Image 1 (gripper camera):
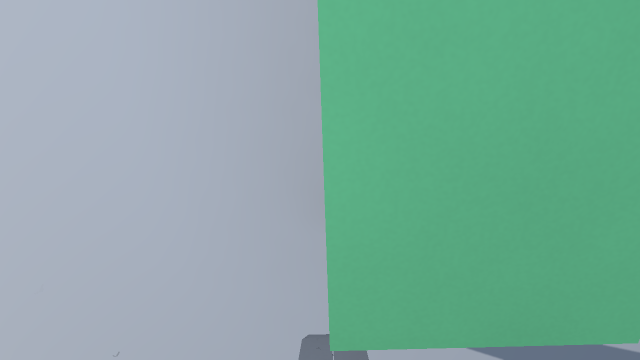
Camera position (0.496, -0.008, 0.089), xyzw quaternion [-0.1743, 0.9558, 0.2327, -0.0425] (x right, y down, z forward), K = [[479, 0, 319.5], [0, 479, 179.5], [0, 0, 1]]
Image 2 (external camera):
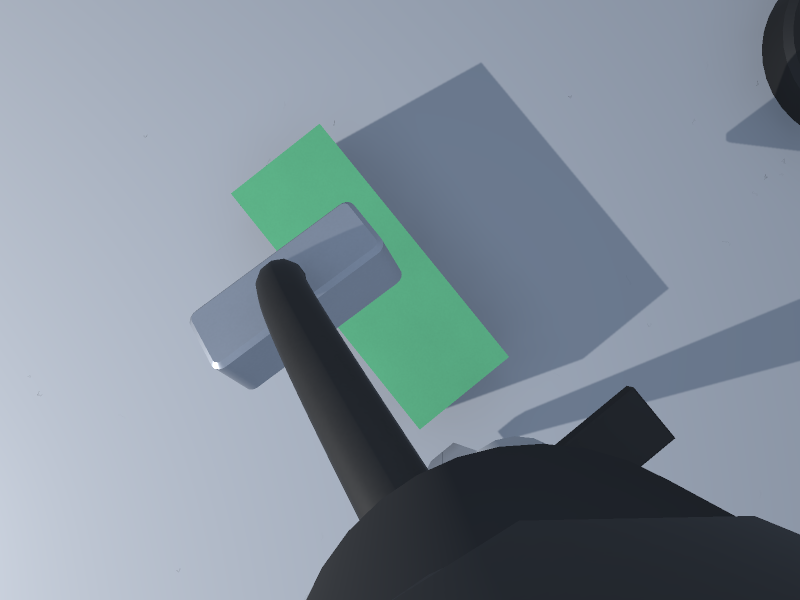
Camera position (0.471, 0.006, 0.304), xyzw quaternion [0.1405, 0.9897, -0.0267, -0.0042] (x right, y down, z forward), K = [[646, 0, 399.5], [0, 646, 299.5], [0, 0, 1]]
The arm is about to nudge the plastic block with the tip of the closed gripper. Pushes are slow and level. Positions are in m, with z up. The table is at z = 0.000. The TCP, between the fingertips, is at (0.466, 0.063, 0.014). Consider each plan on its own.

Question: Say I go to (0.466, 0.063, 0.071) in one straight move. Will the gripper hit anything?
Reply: No.

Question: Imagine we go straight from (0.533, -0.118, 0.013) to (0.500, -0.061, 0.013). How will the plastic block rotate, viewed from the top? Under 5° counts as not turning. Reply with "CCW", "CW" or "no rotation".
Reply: no rotation

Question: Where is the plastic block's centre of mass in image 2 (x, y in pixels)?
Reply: (370, 278)

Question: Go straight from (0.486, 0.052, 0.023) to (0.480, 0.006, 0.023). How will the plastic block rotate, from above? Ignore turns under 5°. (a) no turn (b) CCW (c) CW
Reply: b

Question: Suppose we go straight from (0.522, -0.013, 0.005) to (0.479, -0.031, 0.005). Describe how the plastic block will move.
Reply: It slides, and turns clockwise by about 15° (seen from above).

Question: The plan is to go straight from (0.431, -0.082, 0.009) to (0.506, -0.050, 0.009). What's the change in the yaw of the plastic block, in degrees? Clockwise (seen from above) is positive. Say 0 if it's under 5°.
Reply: -35

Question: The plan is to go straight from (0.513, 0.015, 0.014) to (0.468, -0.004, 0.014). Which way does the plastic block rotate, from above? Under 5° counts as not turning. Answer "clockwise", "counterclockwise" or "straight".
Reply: counterclockwise

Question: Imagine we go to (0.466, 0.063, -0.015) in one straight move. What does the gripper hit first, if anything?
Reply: The table

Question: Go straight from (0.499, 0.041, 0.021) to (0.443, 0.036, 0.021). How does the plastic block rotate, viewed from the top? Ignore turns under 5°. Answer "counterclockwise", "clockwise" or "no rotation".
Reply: counterclockwise

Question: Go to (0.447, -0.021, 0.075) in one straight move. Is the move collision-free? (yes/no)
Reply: no

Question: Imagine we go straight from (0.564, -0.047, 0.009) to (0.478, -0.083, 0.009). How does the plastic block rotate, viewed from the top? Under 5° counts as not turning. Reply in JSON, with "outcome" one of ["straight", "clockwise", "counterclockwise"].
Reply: {"outcome": "clockwise"}

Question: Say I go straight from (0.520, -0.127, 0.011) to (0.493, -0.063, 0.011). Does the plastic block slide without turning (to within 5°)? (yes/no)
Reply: yes

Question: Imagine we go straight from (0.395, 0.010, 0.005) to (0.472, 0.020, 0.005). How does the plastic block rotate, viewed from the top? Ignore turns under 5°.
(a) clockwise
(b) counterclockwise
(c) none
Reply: a

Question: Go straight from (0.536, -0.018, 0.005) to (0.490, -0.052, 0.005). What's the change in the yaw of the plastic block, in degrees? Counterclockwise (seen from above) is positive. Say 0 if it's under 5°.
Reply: -24
